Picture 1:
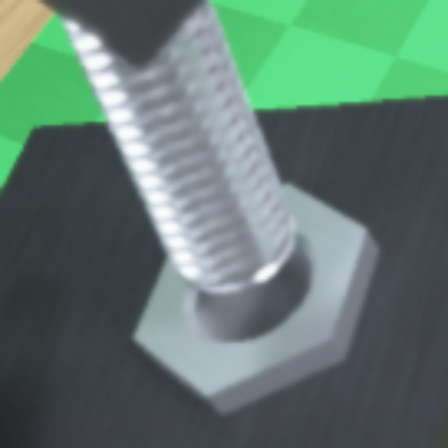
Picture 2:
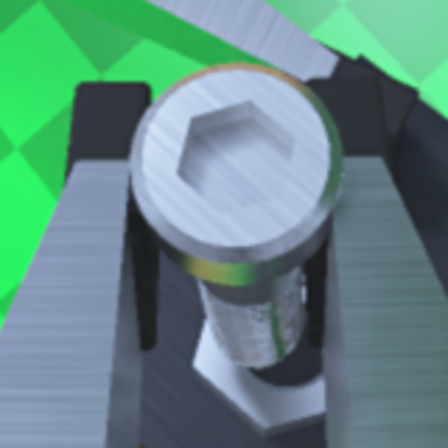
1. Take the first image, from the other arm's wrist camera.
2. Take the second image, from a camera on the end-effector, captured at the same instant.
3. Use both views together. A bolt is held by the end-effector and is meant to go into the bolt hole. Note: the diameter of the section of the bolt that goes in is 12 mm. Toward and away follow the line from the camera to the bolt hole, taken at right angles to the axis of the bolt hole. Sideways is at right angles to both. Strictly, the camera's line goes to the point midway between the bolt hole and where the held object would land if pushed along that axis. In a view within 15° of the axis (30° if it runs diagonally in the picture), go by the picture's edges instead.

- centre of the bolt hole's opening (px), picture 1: (249, 284)
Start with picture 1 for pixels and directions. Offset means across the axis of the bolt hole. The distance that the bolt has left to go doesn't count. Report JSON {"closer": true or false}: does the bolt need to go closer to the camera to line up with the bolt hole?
{"closer": false}
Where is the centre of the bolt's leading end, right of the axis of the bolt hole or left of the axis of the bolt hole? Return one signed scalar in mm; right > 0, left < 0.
1
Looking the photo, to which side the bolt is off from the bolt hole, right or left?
Right
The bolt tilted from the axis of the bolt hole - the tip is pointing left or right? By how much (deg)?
left, 10°
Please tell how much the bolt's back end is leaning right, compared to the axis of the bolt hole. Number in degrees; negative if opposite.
10
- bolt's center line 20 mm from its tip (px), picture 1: (169, 88)
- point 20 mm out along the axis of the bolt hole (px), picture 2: (290, 278)
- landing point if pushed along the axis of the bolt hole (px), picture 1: (274, 302)
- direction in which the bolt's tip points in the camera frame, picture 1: [0.21, 0.71, 0.67]
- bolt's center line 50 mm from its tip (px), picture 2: (241, 205)
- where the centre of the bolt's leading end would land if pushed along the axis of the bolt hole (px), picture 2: (255, 348)
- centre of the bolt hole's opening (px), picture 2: (286, 339)
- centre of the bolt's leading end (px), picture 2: (255, 323)
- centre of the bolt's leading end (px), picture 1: (236, 248)
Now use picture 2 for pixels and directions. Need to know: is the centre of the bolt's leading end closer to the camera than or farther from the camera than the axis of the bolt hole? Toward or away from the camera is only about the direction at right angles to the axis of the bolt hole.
closer
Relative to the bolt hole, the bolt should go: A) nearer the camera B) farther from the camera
B
